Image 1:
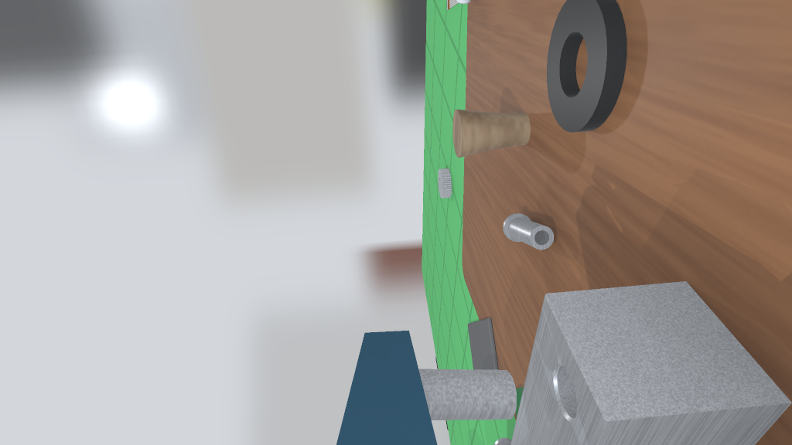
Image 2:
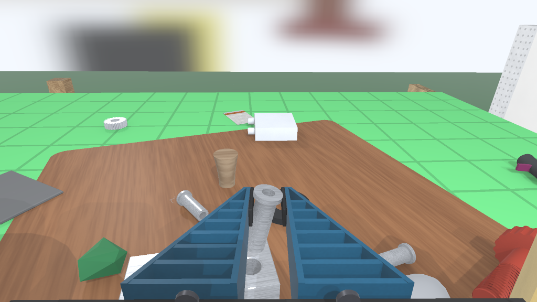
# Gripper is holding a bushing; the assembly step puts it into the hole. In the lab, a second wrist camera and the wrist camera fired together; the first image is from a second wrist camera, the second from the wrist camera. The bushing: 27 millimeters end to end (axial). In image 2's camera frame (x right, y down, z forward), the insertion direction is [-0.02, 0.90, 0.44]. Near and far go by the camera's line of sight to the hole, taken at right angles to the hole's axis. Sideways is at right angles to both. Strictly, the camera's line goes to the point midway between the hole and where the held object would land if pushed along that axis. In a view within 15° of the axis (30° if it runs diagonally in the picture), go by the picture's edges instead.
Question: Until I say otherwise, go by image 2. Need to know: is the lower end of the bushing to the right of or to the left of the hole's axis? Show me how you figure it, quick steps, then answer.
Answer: Tip at [254, 245], hole at [250, 265]
Gap along the axis ≈ 11.5 mm
Pushed straight in, it lands at [254, 265]
Its miss has a component of 3.6 px to the right
Scale that way ≈ 2.25 px/mm
Offset = 3.6 / 2.25 = 1.6 mm
=> Right
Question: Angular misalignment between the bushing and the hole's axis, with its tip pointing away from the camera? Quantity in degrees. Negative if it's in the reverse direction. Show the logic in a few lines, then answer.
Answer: If it were straight, the bushing would be seen about 47° from end-on
It's seen about 48° from end-on
Its rear end leans 48 - 47 = 1° further from the camera, so its tip points nearer to the camera
=> -1
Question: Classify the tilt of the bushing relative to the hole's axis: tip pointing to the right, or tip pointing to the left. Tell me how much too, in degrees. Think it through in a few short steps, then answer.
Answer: Tip at [254, 245]
20 mm back along its center line: [264, 207]
If it were straight, that would be at [254, 207]
The difference has a component of 10.2 px to the right
At about 2.5 px/mm, that's 10.2 / 2.5 = 4.1 mm
Its rear end leans asin(4.1 / 20) = 12° that way, so its tip points to the left
=> 12° left
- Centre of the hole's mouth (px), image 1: [564, 391]
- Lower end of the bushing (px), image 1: [506, 394]
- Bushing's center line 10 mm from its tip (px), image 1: [455, 394]
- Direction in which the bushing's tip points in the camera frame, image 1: [0.98, 0.07, 0.18]
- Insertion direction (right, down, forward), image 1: [1.00, -0.08, 0.04]
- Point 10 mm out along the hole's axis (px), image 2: [250, 248]
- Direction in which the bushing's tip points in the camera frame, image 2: [-0.22, 0.89, 0.41]
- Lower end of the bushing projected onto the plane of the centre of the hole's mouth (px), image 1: [566, 388]
